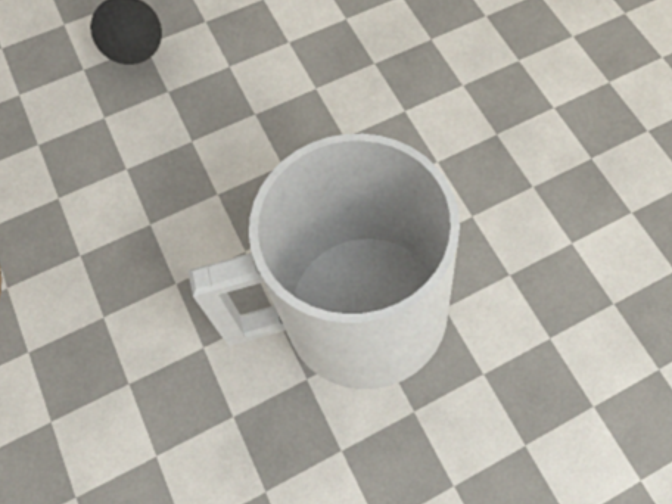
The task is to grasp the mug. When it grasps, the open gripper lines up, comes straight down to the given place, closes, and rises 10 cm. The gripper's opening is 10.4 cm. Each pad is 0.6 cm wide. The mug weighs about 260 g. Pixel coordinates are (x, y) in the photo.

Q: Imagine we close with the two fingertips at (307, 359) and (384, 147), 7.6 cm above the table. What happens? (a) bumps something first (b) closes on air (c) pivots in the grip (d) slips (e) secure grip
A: e
